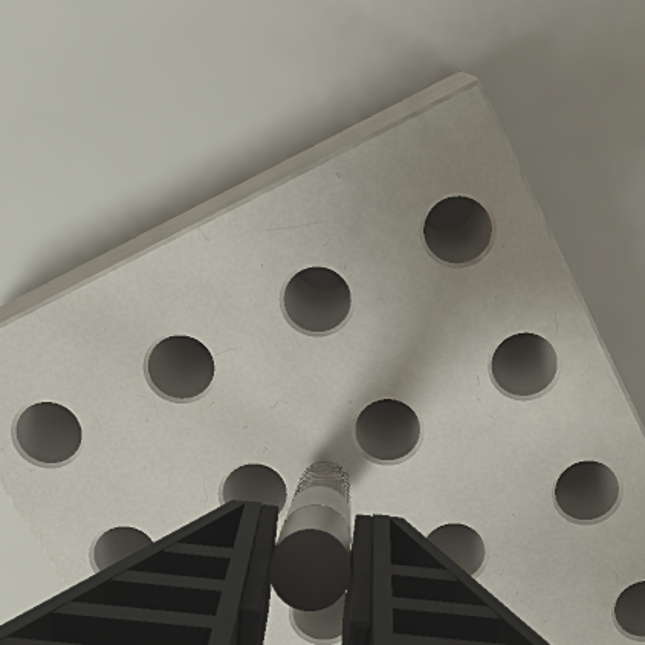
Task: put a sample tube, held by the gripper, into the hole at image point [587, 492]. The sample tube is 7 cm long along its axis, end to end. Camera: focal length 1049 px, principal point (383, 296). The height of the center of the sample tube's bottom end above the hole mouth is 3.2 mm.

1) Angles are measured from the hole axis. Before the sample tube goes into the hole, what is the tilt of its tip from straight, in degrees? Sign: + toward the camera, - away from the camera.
-16°
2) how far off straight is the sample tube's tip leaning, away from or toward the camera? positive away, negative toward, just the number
+16°
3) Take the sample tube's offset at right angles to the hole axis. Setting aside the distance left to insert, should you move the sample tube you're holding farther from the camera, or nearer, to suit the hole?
Farther
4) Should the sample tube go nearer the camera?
No
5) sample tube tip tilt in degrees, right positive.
-4
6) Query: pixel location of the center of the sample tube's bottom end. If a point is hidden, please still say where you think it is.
(324, 485)
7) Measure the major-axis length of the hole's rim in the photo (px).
65 px
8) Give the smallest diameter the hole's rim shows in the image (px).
58 px
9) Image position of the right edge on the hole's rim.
(619, 486)
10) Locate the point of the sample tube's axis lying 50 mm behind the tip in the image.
(315, 536)
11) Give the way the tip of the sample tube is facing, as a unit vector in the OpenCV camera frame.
[-0.03, 0.05, 1.00]
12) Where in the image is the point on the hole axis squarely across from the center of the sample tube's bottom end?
(591, 499)
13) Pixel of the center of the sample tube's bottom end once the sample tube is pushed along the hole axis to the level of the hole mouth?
(325, 478)
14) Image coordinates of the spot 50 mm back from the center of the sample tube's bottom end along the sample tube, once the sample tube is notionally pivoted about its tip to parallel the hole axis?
(308, 643)
